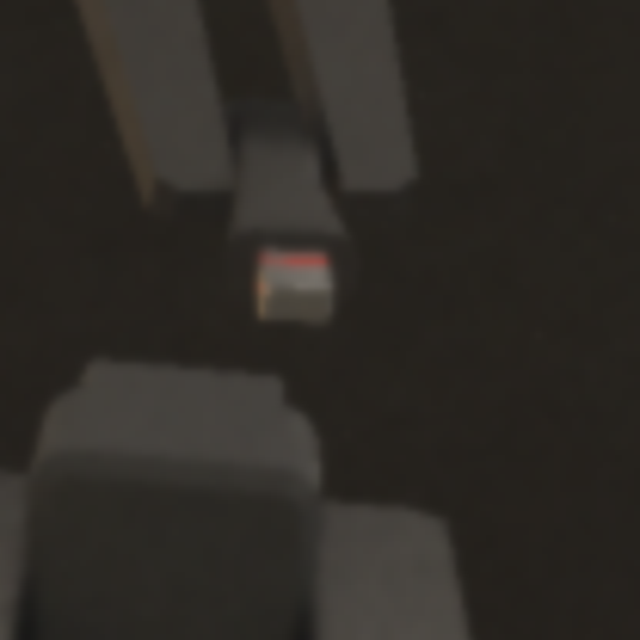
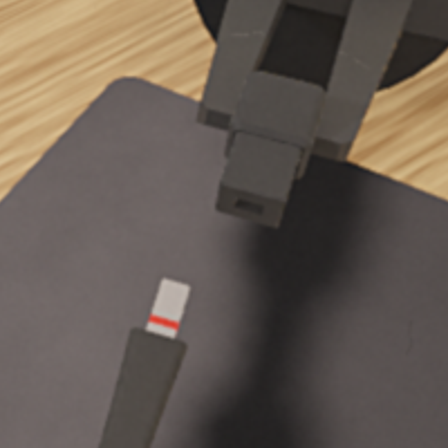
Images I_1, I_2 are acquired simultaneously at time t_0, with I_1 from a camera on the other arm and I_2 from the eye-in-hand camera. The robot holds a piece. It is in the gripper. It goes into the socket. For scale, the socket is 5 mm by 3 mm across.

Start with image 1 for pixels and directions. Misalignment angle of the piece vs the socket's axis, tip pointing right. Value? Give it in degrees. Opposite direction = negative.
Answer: 1
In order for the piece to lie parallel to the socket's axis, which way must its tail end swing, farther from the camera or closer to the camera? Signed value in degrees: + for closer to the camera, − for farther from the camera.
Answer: -1
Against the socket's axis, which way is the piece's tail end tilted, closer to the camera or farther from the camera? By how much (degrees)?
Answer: closer, 1°
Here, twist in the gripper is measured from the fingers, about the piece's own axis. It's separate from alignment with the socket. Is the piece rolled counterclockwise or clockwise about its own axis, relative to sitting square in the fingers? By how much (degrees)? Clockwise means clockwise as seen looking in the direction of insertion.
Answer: 0°
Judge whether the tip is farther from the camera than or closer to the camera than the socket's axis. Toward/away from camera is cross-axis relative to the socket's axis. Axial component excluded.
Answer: closer
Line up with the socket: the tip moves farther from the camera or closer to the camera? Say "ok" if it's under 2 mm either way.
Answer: farther
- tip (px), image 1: (297, 304)
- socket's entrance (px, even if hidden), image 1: (179, 446)
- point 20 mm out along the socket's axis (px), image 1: (186, 358)
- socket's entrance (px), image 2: (248, 206)
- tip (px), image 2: (175, 285)
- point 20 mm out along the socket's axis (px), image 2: (216, 307)
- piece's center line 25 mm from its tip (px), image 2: (130, 429)
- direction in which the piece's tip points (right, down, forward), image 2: [0.31, -0.86, 0.41]
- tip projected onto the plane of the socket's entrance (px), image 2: (211, 182)
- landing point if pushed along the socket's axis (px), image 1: (306, 386)
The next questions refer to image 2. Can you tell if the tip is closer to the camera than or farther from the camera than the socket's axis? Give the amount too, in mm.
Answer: closer, 3.7 mm
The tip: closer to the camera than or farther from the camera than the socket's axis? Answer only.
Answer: closer
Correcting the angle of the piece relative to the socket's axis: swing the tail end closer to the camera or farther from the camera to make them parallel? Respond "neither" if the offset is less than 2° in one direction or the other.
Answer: neither
